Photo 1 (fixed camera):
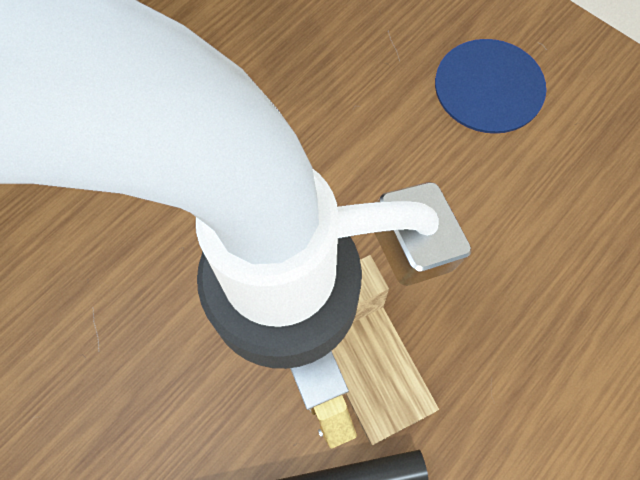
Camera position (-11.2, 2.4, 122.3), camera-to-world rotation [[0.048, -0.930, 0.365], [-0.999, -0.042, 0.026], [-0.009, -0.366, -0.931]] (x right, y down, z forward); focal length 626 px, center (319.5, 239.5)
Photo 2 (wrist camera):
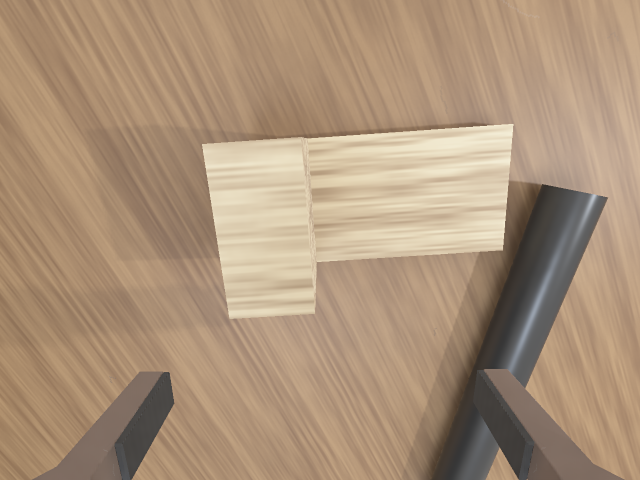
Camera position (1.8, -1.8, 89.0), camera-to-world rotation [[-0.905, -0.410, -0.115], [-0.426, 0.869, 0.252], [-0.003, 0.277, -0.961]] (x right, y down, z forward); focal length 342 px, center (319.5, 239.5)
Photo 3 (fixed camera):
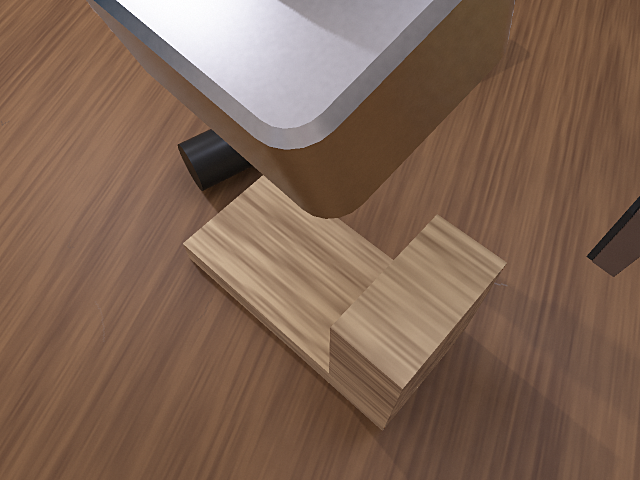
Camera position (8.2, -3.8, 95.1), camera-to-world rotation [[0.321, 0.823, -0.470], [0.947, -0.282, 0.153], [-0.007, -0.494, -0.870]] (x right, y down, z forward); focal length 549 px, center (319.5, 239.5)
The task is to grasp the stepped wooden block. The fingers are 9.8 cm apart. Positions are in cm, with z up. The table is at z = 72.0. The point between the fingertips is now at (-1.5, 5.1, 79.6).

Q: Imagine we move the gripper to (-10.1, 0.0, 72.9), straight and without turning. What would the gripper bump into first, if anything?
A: Nothing

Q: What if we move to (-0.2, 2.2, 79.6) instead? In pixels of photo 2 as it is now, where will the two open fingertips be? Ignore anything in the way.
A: (161, 296) and (490, 293)

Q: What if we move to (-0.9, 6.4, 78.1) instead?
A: (164, 379) and (425, 377)
